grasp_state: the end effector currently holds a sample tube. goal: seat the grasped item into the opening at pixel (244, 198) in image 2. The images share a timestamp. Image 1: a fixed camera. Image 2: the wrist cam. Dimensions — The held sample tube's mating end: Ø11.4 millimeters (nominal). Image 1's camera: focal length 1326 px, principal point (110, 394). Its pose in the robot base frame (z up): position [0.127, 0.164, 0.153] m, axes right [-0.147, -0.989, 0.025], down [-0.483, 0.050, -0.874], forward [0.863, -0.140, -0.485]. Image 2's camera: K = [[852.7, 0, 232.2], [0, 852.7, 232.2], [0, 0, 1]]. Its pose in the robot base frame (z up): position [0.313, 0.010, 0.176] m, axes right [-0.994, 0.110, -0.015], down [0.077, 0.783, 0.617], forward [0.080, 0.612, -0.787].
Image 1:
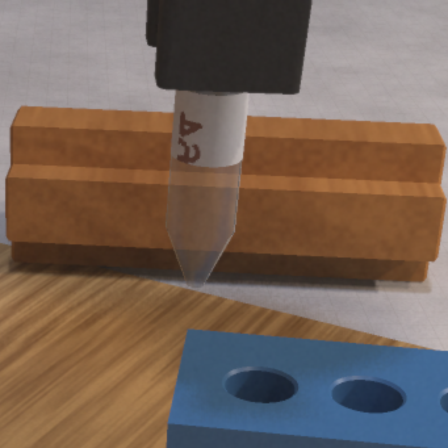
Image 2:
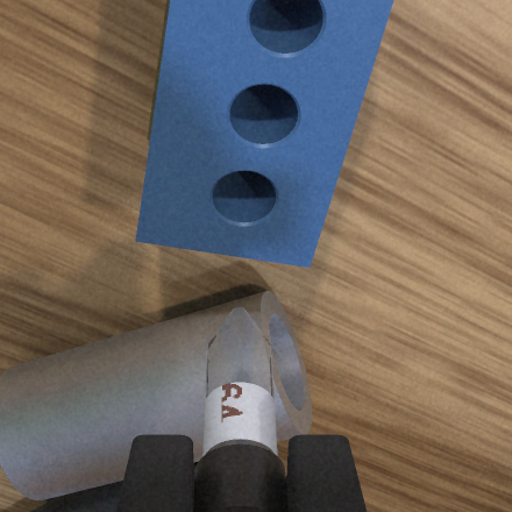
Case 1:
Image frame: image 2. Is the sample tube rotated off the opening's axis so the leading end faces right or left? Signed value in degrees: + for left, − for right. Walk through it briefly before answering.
Leading end at (238, 312)
30 mm back along its center line: (240, 442)
If it were straight, that would be at (237, 445)
The difference has a component of 2.9 px right
At about 6.42 px/mm, that's 2.9 / 6.42 = 0.5 mm
Its tail end leans asin(0.5 / 30) = 1° that way, so its leading end points left
So: +1
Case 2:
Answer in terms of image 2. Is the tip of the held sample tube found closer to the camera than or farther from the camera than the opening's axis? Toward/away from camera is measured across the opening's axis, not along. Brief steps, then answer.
Image 2: leading end at (238, 312), opening at (244, 198)
Image 1: leading end at (195, 284), opening at (260, 384)
Let g be the gap along the axis, d the offset away from image 2's camera, and s the offset to the right in image 2
s ≈ -0.8 mm
In image 2 it looks 20.9 mm out along the axis: 0.59 g + 0.81 d = 20.9
In image 1 it looks 15.7 mm out along the axis: 0.88 g - 0.08 d - 0.47 s = 15.7
Solving: g = 18.5 mm, d = 12.3 mm
So: Farther
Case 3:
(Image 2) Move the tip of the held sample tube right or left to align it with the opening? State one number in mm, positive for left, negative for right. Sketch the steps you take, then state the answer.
Leading end at (238, 312), opening at (244, 198)
Gap along the axis ≈ 18.6 mm
Pushed straight in, it lands at (239, 248)
Its miss has a component of 3.9 px left
Scale that way ≈ 5.09 px/mm
Offset = 3.9 / 5.09 = 0.8 mm
So: -0.8
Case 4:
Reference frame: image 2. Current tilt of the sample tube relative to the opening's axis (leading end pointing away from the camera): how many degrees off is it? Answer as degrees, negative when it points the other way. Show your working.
If it were straight, the sample tube would be seen about 43° from end-on
It's seen about 42° from end-on
Its tail end leans 43 - 42 = 1° closer to the camera, so its leading end points farther from the camera
So: +1
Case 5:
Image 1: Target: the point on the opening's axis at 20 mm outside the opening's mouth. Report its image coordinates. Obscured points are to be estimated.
(269, 279)
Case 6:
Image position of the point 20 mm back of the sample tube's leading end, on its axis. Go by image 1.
(205, 170)
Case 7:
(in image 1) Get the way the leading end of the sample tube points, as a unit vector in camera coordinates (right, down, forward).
[-0.05, 0.87, 0.50]
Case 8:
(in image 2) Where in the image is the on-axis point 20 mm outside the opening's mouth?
(243, 266)
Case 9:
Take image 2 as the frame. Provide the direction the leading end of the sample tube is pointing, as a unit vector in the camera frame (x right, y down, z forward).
[0.00, -0.60, 0.80]
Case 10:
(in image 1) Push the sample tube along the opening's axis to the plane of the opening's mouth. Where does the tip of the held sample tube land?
(189, 381)
